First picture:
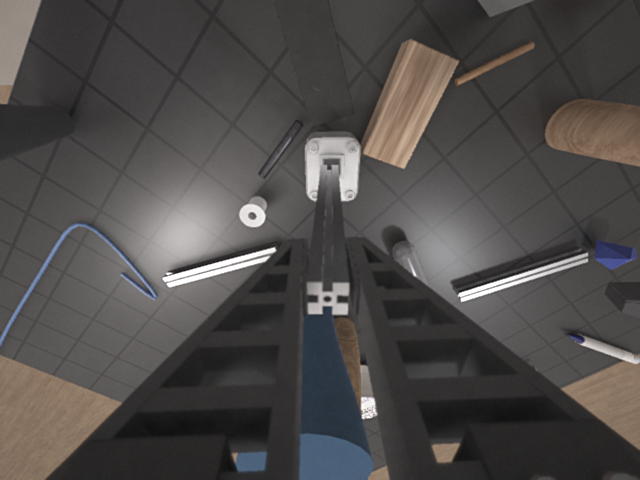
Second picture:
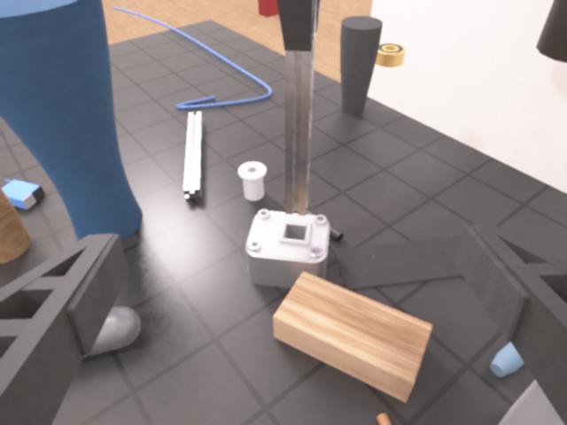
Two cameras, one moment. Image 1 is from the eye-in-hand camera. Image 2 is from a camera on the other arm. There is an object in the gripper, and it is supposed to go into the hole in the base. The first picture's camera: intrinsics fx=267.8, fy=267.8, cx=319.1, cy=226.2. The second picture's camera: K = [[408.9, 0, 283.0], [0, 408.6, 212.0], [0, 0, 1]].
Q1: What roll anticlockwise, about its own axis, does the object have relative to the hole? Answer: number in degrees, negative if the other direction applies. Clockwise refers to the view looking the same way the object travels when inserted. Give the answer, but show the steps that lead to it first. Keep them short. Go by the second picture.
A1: Across its tip, its midline runs from (286, 207) to (306, 209)
Matched to the hole, that would run from (286, 207) to (306, 209)
So it's rolled about 0°
Answer: 0

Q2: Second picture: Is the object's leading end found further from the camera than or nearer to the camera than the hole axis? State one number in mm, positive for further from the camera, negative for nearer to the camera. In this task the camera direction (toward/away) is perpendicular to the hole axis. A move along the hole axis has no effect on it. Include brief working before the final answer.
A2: The second picture: tip at (296, 208), hole at (295, 230)
The first picture: tip at (329, 173), hole at (331, 167)
Let g be the gap along the axis, d the offset away from the second picture's camera, and s the offset to the right in the second picture
s ≈ 0.6 mm
In the second picture it looks 11.1 mm out along the axis: 0.71 g + 0.71 d = 11.1
In the first picture it looks -2.0 mm across the axis (right is positive): -1.0 d + 0.02 s = -2.0
Solving: g = 13.6 mm, d = 2.0 mm
Answer: 2.0

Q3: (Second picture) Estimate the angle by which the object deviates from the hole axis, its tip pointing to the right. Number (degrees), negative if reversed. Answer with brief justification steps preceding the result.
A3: Tip at (296, 208)
50 mm back along its center line: (298, 117)
If it were straight, that would be at (297, 120)
The difference has a component of 1.3 px to the right
At about 2.38 px/mm, that's 1.3 / 2.38 = 0.5 mm
Its tail end leans asin(0.5 / 50) = 1° that way, so its tip points to the left
Answer: -1

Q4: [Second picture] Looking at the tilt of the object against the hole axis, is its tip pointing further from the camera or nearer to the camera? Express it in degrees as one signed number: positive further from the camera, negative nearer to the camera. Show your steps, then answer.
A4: If it were straight, the object would be seen about 48° from end-on
It's seen about 50° from end-on
Its tail end leans 50 - 48 = 2° further from the camera, so its tip points nearer to the camera
Answer: -2
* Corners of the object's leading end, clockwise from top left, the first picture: (320, 165), (338, 165), (337, 182), (320, 182)
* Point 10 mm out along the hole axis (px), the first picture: (332, 172)
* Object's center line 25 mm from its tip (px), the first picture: (329, 188)
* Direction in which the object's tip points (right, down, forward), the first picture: [0.04, -0.47, 0.88]
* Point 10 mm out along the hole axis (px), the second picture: (295, 216)
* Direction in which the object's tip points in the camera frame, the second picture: [0.00, 0.76, 0.65]
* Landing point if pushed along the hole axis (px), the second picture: (296, 228)
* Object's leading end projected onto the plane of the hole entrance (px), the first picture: (328, 167)

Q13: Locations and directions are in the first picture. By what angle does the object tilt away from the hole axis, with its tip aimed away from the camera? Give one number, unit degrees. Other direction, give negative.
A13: 1

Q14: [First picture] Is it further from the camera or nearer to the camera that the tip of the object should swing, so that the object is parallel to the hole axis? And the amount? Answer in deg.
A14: 1° nearer
